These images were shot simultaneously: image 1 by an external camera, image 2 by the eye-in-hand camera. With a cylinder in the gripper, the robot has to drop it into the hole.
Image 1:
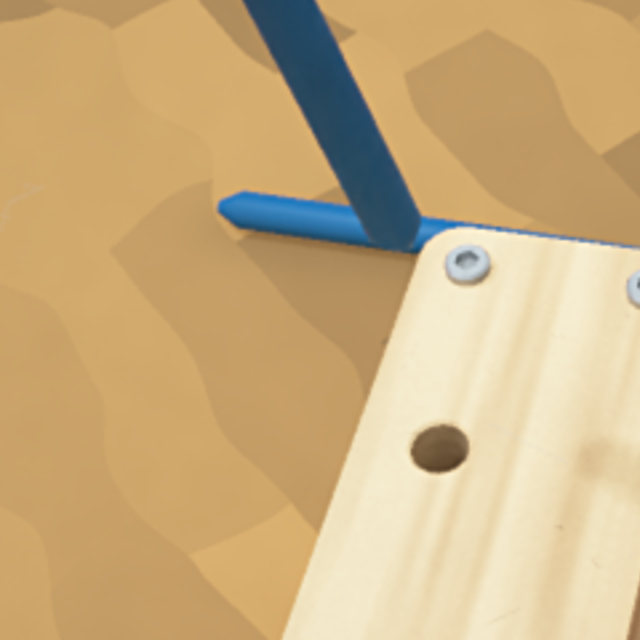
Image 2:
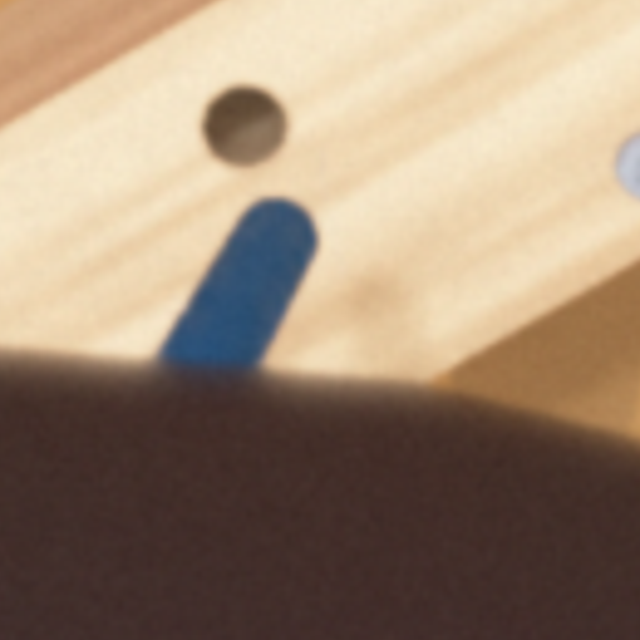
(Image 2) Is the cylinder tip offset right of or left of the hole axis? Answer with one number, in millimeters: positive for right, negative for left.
+1.6
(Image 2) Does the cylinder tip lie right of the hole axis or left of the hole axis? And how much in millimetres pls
right, 1.6 mm
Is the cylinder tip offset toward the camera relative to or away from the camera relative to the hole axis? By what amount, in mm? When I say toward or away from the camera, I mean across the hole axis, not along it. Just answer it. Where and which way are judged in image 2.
toward, 1.8 mm
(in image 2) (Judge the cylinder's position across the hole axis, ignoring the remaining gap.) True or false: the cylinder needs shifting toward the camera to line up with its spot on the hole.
False
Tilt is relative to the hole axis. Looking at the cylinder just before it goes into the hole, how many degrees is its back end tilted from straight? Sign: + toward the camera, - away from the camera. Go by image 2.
+4.8°
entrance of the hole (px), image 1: (440, 446)
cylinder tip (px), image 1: (403, 244)
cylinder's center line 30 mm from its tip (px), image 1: (291, 24)
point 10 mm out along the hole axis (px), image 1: (428, 383)
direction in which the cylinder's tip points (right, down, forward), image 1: [0.20, 0.64, 0.74]
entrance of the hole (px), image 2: (245, 128)
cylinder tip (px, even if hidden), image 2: (283, 225)
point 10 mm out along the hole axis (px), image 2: (250, 172)
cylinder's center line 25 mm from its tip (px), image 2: (216, 345)
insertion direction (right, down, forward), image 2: [0.00, -0.21, 0.98]
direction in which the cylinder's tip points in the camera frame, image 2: [0.18, -0.15, 0.97]
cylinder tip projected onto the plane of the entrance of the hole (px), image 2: (265, 100)
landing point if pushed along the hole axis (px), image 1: (436, 426)
